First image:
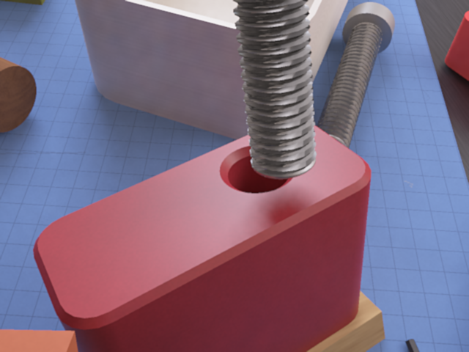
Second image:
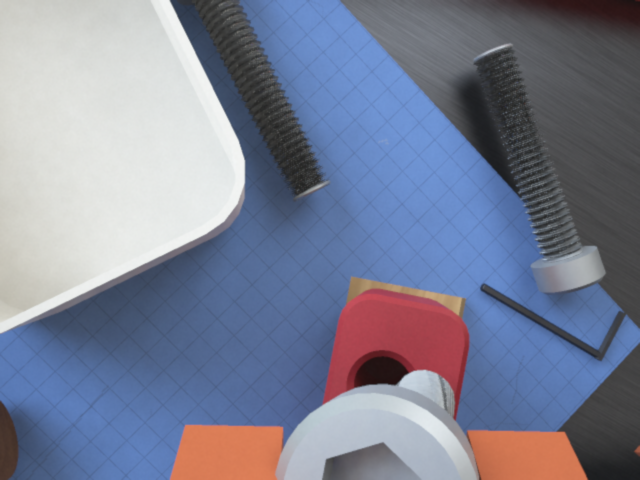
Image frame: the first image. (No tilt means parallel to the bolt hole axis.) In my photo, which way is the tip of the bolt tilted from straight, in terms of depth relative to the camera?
Toward the camera
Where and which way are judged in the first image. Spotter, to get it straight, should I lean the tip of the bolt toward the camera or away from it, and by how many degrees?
Away from the camera, 8°
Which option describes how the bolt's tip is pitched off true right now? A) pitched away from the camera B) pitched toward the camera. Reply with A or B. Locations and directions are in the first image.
B
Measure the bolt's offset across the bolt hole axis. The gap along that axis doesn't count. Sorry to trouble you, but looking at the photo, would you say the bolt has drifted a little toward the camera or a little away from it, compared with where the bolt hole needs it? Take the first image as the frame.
toward
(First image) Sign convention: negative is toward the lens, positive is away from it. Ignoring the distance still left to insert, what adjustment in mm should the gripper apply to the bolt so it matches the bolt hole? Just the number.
9.2
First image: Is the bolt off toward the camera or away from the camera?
toward the camera
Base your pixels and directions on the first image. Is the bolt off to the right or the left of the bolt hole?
It's off to the right.
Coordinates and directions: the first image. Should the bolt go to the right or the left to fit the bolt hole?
It should go to the left.
